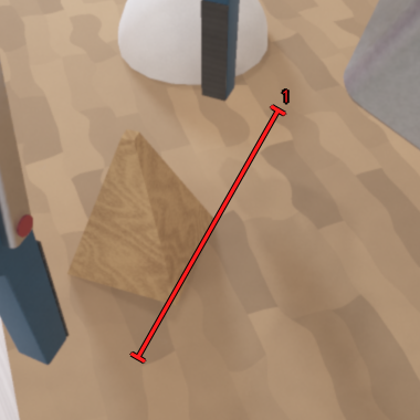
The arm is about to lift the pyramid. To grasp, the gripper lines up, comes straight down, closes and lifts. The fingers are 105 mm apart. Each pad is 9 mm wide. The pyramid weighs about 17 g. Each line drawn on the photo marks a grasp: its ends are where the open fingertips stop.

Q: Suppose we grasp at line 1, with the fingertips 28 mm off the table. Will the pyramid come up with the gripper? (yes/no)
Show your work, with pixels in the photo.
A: Open fingertips: [137, 357] and [278, 110]
Way in: clear.
Between the pads: nothing. They close 12 mm to the side of it.
Answer: no
